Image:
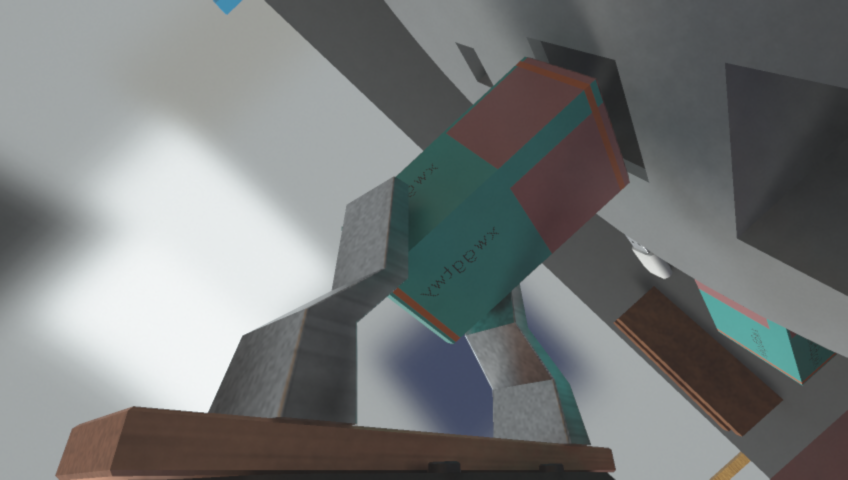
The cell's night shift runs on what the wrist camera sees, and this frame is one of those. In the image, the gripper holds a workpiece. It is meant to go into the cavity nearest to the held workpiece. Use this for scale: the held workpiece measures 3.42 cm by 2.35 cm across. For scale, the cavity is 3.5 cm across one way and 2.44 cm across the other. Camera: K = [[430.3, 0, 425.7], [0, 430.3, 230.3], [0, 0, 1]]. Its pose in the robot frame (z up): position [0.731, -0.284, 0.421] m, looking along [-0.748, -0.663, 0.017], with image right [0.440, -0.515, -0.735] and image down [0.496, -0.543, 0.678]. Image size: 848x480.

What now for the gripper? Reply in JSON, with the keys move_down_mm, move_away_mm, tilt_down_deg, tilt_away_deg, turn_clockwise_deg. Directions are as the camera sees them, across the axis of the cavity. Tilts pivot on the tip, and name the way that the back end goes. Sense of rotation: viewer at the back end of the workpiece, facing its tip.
{"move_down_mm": 0.0, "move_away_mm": -0.1, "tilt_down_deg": 0, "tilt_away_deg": 0, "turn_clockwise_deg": 0}

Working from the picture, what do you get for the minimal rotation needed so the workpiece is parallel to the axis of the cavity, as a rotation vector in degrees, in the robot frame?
[0, 0, 0]

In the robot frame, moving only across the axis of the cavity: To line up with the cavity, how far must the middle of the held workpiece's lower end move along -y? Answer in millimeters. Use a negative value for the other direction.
-0.1

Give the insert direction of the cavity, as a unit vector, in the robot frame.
[0.00, 0.00, -1.00]

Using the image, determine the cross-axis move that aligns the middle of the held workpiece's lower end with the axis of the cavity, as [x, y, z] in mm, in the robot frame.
[0.1, 0.1, 0.0]
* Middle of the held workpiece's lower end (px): (581, 118)
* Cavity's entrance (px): (589, 111)
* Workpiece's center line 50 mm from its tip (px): (434, 254)
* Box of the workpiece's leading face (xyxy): [531, 57, 628, 176]
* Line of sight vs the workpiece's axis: 67 degrees
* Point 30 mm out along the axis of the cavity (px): (500, 193)
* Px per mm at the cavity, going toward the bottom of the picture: 4.0
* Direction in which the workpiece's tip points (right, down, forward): [0.73, -0.68, -0.02]
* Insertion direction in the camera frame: [0.74, -0.68, -0.02]
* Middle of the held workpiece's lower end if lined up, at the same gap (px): (581, 118)
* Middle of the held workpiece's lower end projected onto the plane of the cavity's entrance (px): (588, 111)
